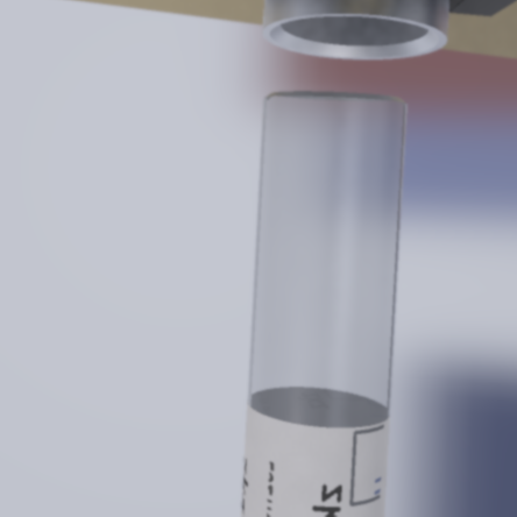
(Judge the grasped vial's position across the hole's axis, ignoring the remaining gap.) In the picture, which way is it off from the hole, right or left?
left
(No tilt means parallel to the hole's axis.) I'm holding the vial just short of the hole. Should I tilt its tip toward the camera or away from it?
Away from the camera.
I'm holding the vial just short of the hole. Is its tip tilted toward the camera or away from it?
Toward the camera.
